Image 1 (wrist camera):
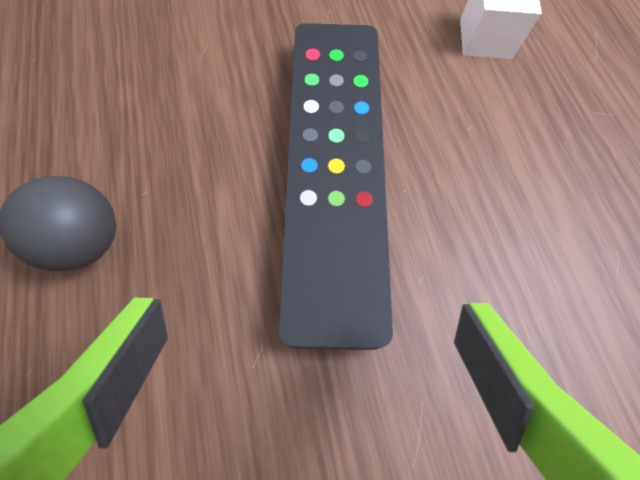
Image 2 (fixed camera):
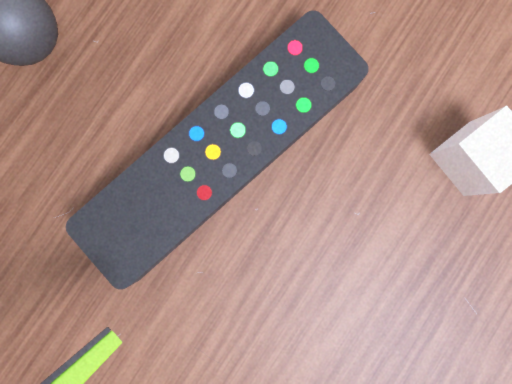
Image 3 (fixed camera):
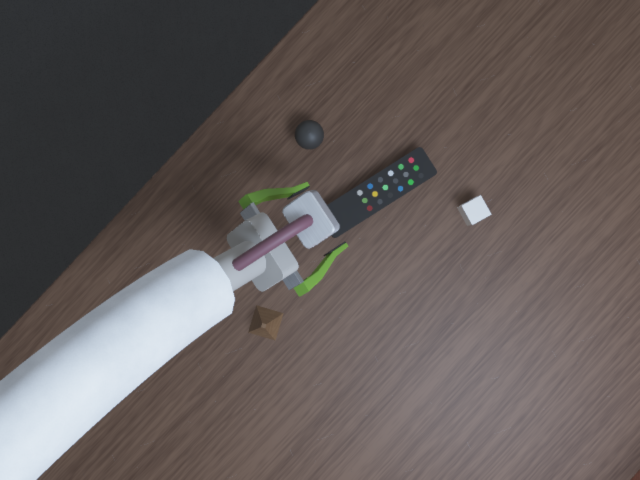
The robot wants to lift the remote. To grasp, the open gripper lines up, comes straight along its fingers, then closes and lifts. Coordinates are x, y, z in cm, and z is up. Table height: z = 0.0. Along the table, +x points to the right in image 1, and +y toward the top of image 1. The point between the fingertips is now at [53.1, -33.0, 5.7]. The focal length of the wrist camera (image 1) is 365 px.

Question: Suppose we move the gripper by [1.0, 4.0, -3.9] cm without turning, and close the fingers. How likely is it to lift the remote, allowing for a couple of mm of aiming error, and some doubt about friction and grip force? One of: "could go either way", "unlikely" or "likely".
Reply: could go either way

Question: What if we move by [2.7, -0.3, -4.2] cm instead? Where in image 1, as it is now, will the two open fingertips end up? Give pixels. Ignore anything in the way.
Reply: [277, 343] and [486, 346]

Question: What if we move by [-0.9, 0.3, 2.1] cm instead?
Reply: [91, 291] and [452, 297]
